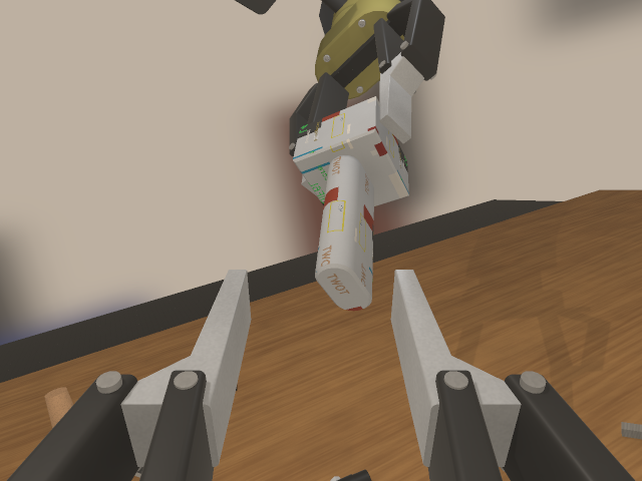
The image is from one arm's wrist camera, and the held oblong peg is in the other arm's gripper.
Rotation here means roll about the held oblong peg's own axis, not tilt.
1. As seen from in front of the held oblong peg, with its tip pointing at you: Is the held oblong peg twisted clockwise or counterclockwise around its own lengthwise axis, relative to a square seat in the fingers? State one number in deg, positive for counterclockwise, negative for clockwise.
-19

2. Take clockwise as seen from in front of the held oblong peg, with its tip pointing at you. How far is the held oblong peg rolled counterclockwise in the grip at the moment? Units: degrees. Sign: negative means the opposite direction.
-19

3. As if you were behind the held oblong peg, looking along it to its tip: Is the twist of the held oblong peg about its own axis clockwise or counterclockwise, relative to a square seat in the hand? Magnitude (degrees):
Counterclockwise, 19°
